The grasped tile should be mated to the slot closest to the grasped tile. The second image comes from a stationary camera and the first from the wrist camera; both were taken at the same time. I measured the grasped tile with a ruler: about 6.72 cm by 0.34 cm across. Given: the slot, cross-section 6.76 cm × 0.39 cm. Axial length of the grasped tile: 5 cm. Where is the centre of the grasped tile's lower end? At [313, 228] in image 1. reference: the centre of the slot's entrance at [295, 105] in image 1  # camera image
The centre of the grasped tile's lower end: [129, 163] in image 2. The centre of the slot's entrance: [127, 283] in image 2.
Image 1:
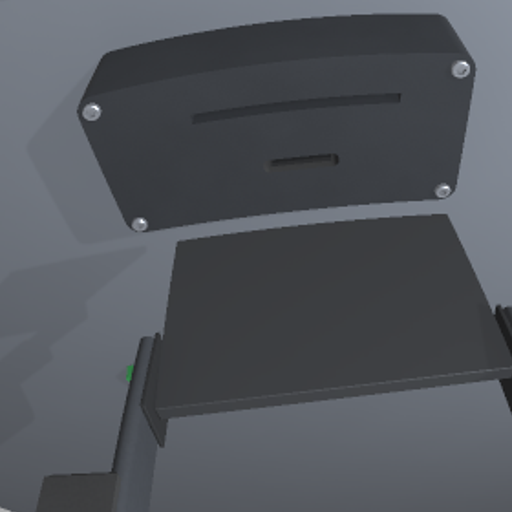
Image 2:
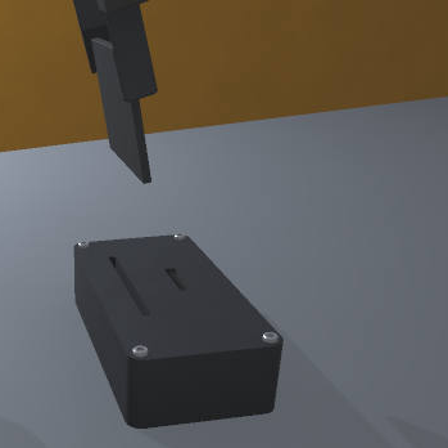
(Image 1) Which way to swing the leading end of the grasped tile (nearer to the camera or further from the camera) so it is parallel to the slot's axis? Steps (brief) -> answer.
Leading end at [313, 228]
50 mm back along its center line: [338, 391]
If it were straight, that would be at [332, 416]
The difference has a component of 20.0 px nearer to the camera
At about 2.26 px/mm, that's 20.0 / 2.26 = 8.8 mm
Its tail end leans asin(8.8 / 50) = 10° that way, so its leading end points further from the camera
So: Nearer
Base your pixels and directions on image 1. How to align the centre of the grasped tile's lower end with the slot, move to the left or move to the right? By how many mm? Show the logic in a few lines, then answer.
Leading end at [313, 228], slot at [295, 105]
Gap along the axis ≈ 57.2 mm
Pushed straight in, it lands at [301, 104]
Its miss has a component of 6.0 px to the right
Scale that way ≈ 3.16 px/mm
Offset = 6.0 / 3.16 = 1.9 mm
So: 1.9 mm left
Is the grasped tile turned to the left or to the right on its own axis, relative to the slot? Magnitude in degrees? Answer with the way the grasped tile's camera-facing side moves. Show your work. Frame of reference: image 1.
Across its leading end, its midline runs from [178, 246] to [446, 218]
Matched to the slot, that would run from [179, 248] to [446, 215]
So it's rolled about 1° to the right
So: 1° right
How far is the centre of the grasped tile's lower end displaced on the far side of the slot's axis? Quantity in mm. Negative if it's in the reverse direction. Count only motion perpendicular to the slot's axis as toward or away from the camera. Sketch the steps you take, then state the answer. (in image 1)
Image 1: leading end at [313, 228], slot at [295, 105]
Image 2: leading end at [129, 163], slot at [127, 283]
Let g be the gap along the axis, d the offset away from image 1's camera, and s the offset to the right in image 1
s ≈ 1.9 mm
In image 1 it looks 30.6 mm out along the axis: 0.54 g + 0.84 d - 0.01 s = 30.6
In image 2 it looks 52.7 mm out along the axis: 0.91 g + 0.1 d + 0.4 s = 52.7
Solving: g = 57.1 mm, d = -0.3 mm
So: -0.3
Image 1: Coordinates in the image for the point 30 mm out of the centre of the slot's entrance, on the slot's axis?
[299, 161]
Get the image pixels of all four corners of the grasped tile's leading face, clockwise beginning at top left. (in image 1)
[177, 240], [446, 213], [445, 223], [180, 251]
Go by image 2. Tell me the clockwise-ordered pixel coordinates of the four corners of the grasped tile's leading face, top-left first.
[110, 148], [117, 146], [151, 182], [143, 184]
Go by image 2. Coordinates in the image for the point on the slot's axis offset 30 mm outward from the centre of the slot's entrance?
[129, 223]
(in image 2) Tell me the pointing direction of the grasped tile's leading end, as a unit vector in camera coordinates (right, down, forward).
[0.20, 0.87, 0.44]
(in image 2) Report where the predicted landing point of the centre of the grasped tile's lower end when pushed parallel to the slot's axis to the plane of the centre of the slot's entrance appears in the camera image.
[126, 281]
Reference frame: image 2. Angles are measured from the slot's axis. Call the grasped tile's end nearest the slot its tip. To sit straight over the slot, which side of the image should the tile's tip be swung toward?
Left
